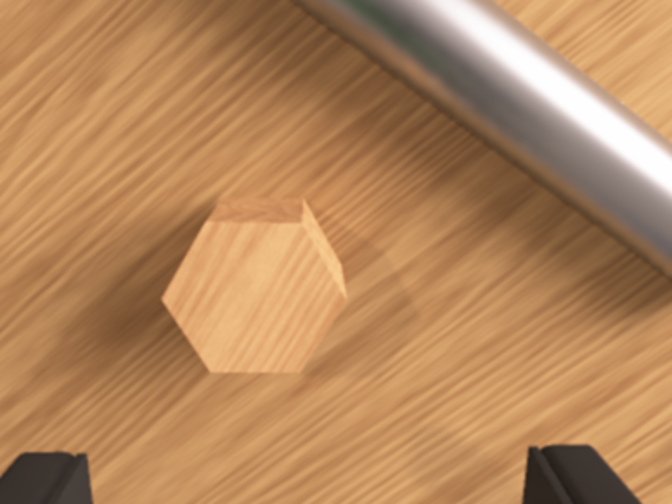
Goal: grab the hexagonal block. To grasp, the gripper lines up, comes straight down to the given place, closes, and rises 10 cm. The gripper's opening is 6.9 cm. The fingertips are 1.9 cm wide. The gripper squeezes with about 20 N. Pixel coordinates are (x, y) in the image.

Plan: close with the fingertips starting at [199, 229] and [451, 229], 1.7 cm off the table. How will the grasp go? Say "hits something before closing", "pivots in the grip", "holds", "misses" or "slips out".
hits something before closing
